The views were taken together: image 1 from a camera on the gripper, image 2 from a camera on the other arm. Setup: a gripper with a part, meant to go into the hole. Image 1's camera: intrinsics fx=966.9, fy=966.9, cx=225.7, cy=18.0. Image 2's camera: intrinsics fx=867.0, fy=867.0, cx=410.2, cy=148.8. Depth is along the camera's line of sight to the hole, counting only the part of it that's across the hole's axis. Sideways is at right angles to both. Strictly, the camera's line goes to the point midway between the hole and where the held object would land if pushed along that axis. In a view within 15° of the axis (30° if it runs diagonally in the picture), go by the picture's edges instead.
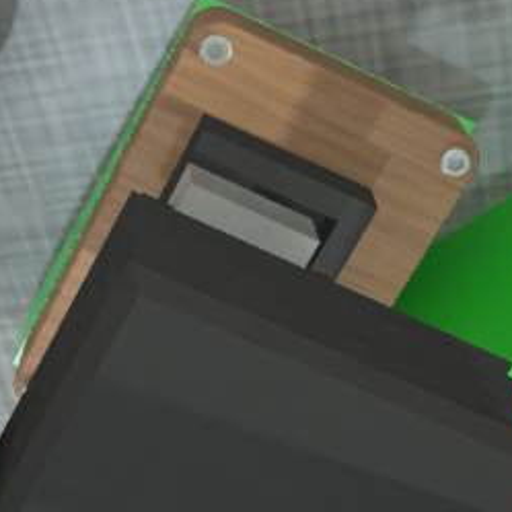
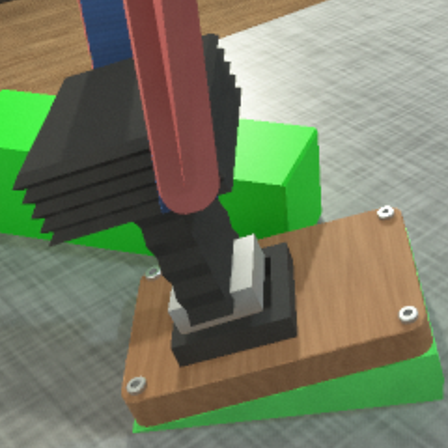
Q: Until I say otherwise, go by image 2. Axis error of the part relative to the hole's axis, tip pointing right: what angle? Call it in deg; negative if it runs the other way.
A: 3

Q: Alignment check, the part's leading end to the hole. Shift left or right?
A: right

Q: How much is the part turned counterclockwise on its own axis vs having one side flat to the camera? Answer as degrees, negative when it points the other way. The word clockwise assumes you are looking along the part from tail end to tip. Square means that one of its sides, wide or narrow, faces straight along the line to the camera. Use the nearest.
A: -20

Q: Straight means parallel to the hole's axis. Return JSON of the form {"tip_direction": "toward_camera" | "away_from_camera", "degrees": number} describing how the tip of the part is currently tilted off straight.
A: {"tip_direction": "toward_camera", "degrees": 2}

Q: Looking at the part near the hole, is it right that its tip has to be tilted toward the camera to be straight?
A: No

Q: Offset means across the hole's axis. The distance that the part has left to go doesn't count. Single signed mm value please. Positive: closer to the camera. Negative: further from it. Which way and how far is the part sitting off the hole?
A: 6.3

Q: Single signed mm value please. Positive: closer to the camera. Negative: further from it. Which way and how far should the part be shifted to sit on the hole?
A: -6.3

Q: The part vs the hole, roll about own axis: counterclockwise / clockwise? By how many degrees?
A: clockwise, 1 degree

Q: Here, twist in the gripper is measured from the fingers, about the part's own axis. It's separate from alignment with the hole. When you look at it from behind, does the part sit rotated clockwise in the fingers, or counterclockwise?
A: clockwise

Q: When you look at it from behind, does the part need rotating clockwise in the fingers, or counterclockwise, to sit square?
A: counterclockwise
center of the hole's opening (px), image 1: [247, 249]
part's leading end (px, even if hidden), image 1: [218, 245]
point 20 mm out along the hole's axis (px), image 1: [253, 308]
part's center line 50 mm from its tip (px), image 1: [242, 414]
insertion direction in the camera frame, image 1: [-0.02, -0.28, 0.96]
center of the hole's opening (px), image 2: [231, 292]
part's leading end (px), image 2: [225, 296]
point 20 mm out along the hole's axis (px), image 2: [211, 244]
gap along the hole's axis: 4.4 mm
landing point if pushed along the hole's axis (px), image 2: [230, 306]
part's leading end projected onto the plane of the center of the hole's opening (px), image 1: [218, 234]

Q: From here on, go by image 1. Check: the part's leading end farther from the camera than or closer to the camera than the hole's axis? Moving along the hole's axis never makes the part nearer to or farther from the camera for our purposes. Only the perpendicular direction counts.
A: closer

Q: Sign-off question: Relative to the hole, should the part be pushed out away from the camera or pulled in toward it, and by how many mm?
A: Out away from the camera, 3.6 mm
